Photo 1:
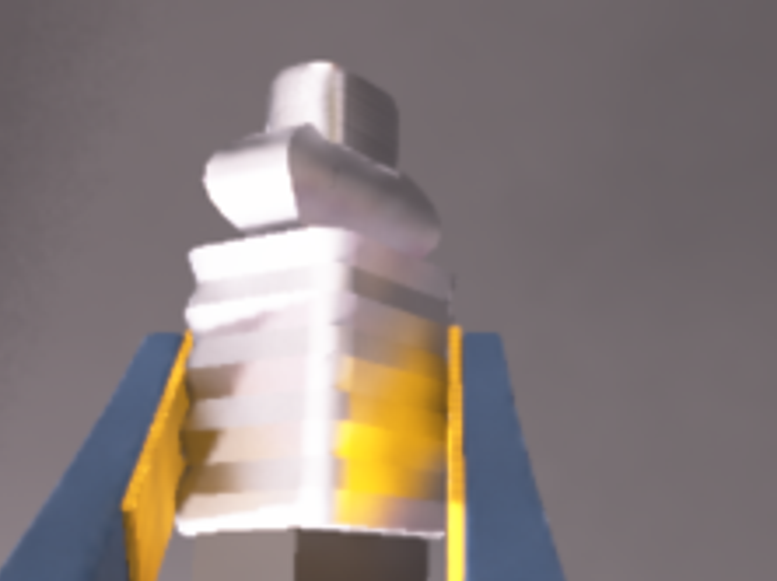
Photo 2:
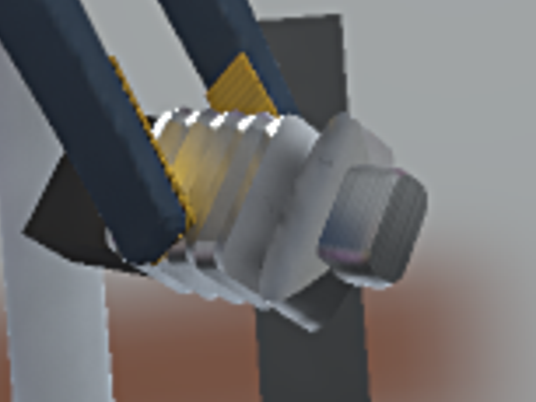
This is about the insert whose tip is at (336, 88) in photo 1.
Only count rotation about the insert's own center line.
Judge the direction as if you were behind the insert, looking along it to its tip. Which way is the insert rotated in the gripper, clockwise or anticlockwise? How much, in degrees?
31° anticlockwise
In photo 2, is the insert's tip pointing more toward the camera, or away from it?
toward
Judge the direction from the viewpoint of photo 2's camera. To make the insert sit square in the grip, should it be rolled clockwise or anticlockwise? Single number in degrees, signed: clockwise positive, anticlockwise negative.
-31
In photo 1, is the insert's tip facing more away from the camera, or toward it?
away
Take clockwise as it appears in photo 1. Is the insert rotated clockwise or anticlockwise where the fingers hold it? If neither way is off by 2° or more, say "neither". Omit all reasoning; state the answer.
anticlockwise
